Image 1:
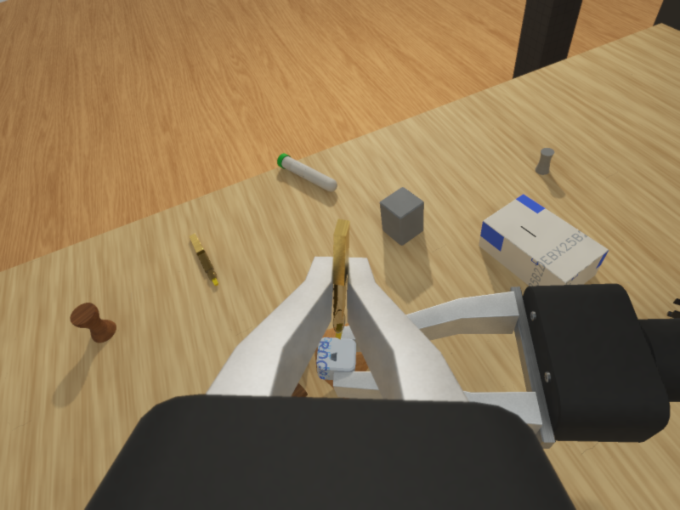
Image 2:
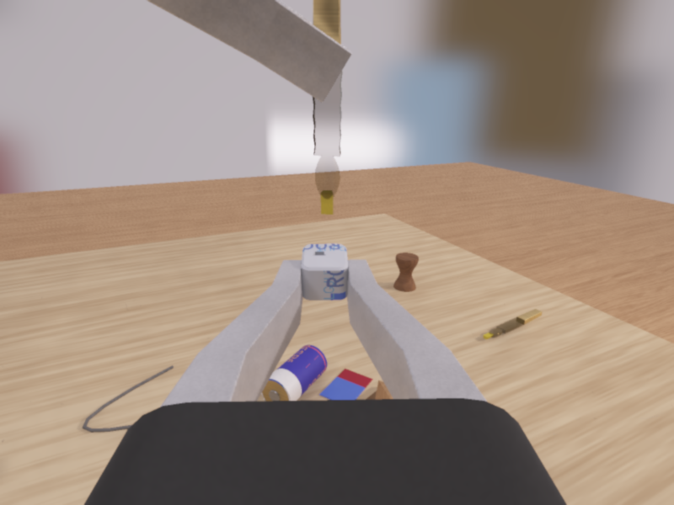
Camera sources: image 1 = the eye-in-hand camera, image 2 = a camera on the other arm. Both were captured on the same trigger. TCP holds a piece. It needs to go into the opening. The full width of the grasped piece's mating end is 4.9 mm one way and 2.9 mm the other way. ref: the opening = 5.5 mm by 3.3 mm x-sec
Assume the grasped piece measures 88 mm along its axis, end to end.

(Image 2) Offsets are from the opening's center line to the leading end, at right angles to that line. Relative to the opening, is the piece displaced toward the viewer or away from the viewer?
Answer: Toward the viewer
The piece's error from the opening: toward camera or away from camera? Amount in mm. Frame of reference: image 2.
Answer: Toward camera, 2.5 mm.
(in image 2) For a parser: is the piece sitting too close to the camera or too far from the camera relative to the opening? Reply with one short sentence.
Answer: It is too close to the camera.
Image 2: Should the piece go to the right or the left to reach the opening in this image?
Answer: The left
